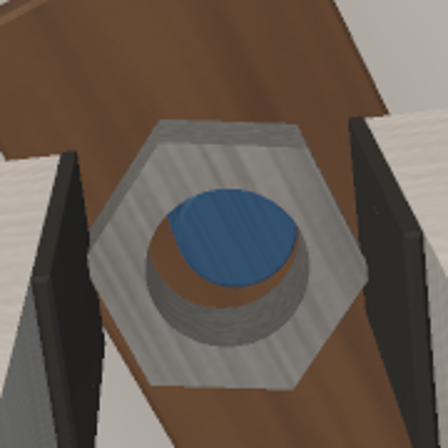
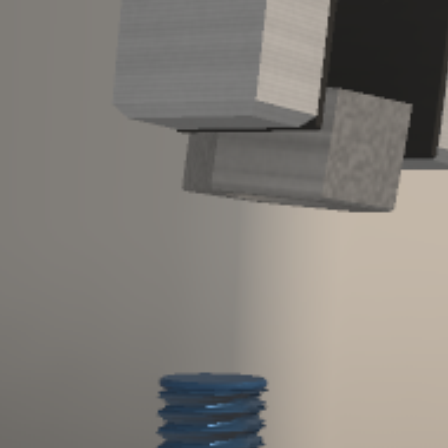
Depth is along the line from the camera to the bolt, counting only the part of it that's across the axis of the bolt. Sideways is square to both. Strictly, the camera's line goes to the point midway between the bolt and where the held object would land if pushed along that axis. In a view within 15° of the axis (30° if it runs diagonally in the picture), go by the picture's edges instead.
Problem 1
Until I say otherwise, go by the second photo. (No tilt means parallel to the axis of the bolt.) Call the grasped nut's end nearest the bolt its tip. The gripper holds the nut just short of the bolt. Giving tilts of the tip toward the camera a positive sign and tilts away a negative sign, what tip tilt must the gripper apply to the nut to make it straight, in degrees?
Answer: -2.8°

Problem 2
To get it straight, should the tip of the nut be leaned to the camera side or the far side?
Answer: Lean it 2.8° to the far side.

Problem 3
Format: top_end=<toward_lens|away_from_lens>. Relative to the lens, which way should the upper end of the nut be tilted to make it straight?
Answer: top_end=toward_lens

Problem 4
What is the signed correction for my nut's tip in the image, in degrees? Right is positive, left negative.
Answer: 5.9°

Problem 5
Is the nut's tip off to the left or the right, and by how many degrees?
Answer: The left, 5.9°

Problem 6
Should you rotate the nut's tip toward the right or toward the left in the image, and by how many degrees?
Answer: Toward the right, 5.9°

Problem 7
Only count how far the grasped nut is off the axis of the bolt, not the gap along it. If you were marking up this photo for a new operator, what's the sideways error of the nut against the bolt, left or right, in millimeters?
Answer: Right, 7 mm

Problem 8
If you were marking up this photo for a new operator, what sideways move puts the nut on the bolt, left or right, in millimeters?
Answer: Left, 7 mm

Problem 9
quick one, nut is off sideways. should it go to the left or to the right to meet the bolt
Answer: to the left
